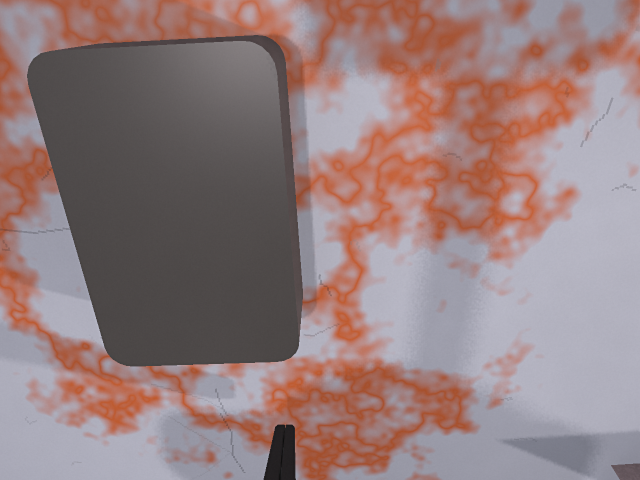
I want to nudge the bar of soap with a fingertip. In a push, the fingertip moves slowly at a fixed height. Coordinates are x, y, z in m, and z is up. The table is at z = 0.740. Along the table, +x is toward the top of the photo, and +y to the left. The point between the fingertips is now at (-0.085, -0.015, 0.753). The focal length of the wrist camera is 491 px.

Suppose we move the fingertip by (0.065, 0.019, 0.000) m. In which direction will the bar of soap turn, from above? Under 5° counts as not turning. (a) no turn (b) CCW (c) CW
a
